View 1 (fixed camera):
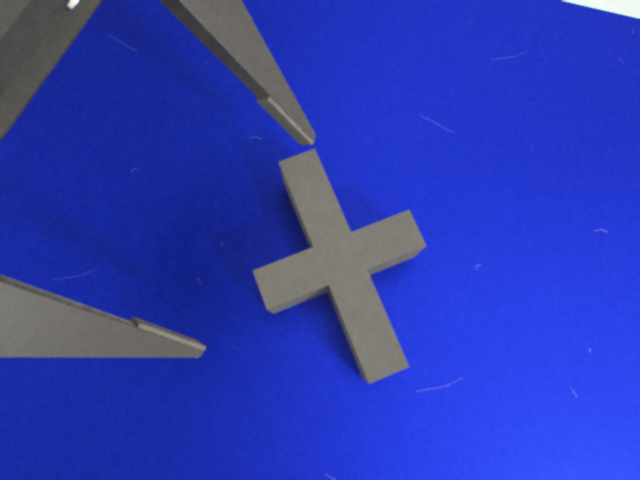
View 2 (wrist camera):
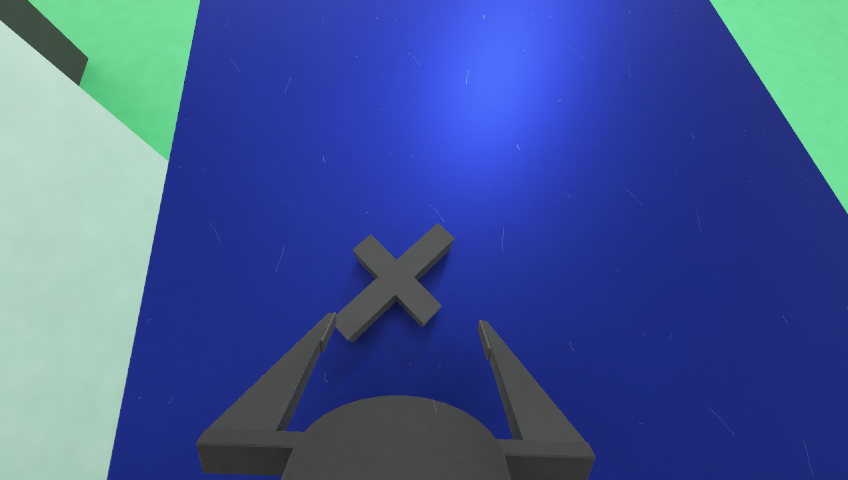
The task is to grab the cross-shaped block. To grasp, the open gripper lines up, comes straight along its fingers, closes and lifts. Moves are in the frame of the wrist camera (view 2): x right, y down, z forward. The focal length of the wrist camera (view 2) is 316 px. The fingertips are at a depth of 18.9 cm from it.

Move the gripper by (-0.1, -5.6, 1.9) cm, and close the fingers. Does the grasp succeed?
No

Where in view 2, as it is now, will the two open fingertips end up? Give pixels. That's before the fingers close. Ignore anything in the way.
(342, 224) and (471, 231)

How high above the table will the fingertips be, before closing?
4.2 cm
